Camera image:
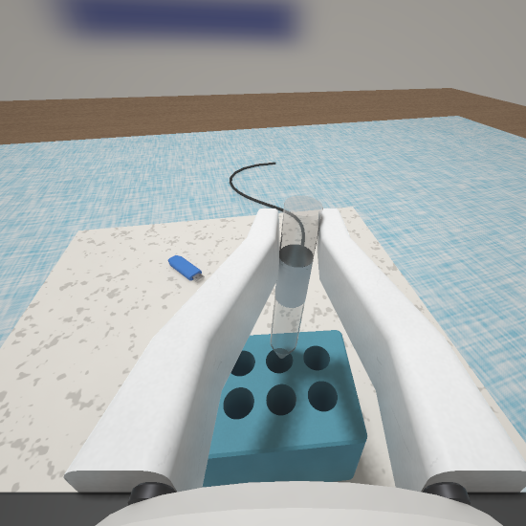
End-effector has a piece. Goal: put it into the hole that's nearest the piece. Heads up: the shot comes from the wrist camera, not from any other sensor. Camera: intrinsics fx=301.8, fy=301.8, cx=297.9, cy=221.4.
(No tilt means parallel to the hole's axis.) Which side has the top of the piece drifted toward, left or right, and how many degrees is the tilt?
Right, 5°

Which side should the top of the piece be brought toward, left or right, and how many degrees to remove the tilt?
Left, 5°

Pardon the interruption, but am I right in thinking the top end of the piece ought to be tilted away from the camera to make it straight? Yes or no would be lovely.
Yes

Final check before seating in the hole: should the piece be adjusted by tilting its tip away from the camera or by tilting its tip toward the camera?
It should be adjusted by tilting its tip 2° toward the camera.

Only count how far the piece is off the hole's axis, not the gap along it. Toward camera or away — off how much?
1.7 mm away from the camera.

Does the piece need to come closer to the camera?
Yes.
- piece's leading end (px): (281, 355)
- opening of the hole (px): (279, 360)
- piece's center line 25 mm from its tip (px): (285, 326)
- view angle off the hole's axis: 32 degrees
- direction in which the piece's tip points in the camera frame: [-0.12, 0.82, 0.57]
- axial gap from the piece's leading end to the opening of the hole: 1.7 mm
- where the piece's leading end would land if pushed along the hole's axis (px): (281, 357)
